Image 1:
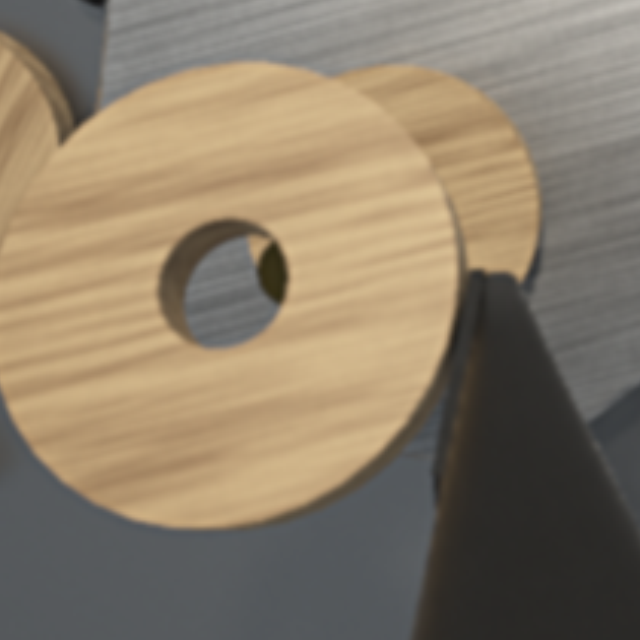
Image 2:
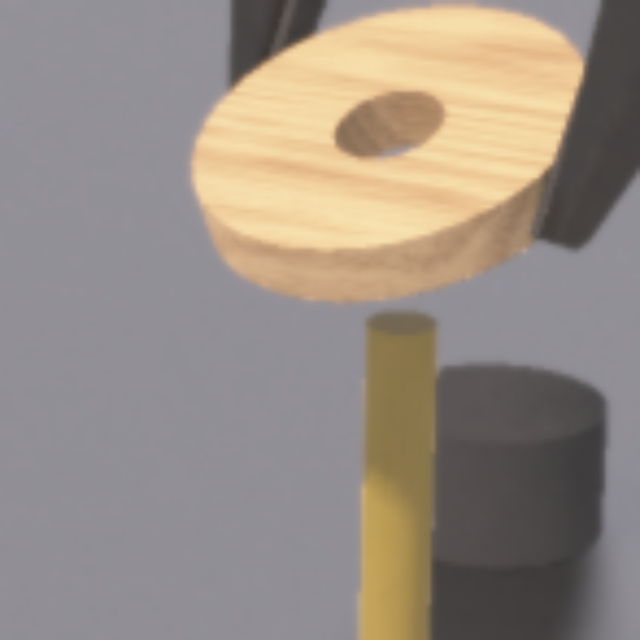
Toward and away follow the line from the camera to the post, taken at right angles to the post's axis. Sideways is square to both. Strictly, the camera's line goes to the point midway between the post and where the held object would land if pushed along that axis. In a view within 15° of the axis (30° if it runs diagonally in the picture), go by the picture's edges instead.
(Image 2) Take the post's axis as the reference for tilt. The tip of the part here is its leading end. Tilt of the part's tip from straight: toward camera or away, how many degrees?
Away, 16.6°
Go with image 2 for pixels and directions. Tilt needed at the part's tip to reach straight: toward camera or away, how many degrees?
Toward, 16.6°
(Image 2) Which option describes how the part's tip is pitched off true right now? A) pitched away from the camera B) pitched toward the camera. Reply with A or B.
A
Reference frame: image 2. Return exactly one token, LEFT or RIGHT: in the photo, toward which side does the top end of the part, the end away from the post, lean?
LEFT
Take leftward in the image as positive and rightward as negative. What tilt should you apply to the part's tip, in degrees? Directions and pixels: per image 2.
14.4°
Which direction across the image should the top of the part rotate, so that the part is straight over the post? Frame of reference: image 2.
Right
